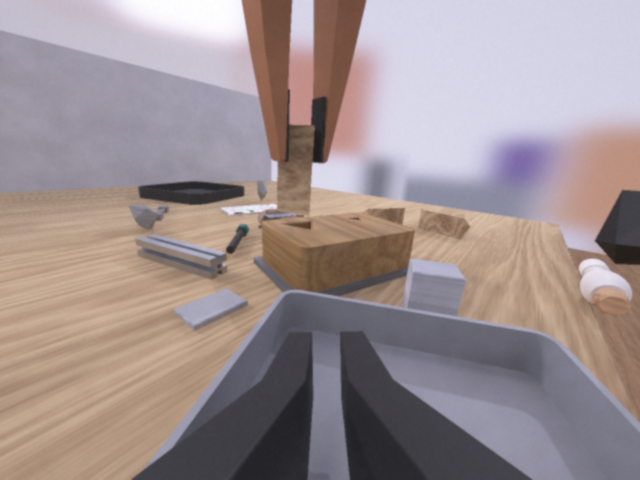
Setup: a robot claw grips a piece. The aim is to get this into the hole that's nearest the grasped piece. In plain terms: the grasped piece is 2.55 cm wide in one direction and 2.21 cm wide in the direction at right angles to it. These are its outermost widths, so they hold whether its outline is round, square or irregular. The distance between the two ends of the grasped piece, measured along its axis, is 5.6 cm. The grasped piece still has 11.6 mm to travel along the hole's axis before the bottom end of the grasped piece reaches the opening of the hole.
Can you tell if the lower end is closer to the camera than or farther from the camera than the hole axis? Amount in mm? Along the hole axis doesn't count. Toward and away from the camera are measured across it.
Unclear from this view: somewhere between 11.0 mm closer and 1.0 mm farther. I'd look again from closer, or from another side.

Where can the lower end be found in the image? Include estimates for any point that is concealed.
[297, 211]

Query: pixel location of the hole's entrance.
[301, 224]

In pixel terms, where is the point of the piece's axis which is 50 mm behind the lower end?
[300, 135]

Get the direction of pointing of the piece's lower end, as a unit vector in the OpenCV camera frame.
[-0.07, 0.95, 0.31]

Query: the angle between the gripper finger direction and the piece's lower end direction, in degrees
1°

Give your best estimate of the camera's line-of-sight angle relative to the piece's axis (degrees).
78°

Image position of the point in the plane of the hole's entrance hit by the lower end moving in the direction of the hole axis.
[297, 227]

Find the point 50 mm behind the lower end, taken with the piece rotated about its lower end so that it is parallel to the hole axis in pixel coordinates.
[300, 135]

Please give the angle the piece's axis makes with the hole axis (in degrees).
1°
